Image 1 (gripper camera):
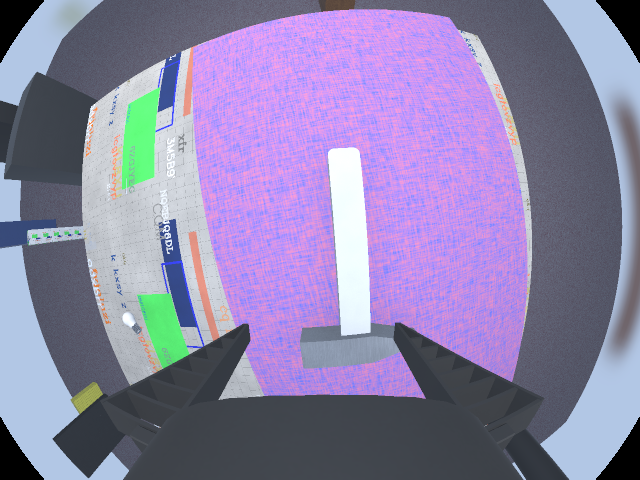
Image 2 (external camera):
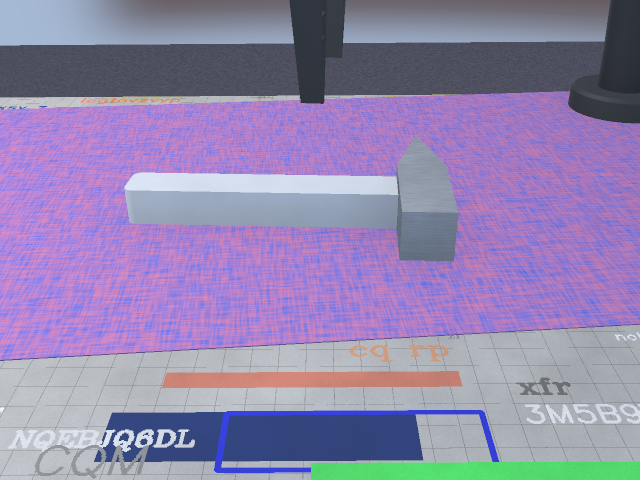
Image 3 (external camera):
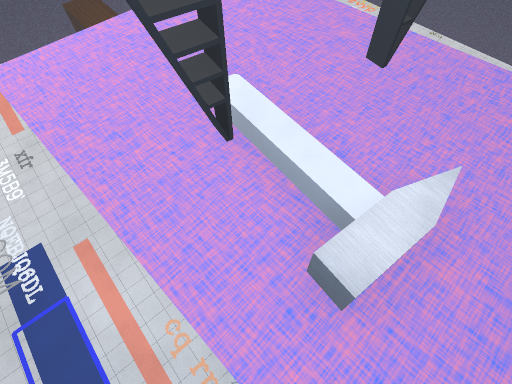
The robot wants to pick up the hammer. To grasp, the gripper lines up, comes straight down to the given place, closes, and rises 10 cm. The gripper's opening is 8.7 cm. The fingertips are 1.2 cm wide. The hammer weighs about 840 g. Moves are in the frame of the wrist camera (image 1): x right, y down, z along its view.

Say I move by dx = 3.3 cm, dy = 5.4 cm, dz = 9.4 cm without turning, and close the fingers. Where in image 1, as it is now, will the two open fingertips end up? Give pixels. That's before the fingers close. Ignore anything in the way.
(310, 345) and (392, 342)

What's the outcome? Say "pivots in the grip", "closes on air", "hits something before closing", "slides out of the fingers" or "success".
hits something before closing

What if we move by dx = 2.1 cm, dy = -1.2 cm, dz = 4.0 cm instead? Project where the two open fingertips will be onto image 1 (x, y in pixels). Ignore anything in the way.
(291, 298) and (404, 295)

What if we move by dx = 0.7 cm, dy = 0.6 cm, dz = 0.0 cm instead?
(262, 342) and (404, 339)

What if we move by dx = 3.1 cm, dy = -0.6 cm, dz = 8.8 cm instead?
(307, 291) and (396, 288)
